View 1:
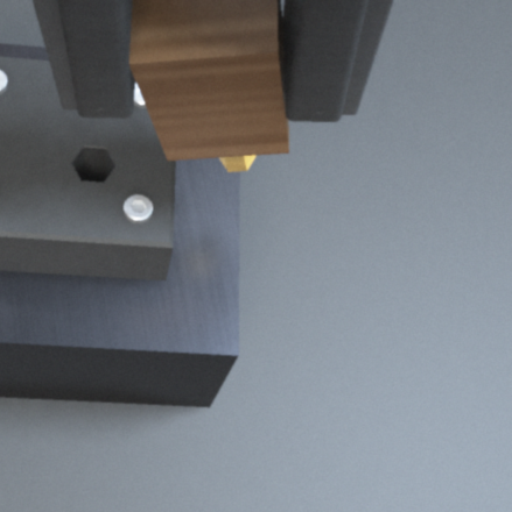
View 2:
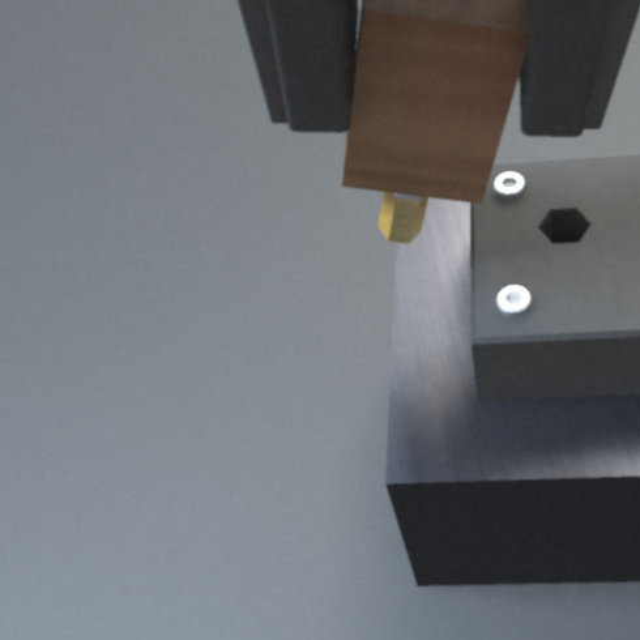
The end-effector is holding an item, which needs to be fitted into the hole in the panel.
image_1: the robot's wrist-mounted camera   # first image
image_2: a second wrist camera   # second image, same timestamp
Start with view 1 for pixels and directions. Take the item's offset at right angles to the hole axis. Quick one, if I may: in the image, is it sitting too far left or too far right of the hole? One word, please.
right
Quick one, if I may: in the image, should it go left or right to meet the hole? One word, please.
left
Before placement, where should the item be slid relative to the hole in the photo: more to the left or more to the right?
It should be slid more to the left.
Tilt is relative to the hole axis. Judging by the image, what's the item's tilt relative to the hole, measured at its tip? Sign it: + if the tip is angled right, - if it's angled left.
15°
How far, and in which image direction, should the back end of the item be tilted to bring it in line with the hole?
15° to the right
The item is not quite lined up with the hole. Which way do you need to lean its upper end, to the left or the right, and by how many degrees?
To the right, 15°
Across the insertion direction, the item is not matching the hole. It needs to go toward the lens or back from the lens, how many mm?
Toward the lens, 3.7 mm.
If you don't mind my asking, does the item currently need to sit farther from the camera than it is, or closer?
closer
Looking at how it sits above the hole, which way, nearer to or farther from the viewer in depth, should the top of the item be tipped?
Away from the viewer
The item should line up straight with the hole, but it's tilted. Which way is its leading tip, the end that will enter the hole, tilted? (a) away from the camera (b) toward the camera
a
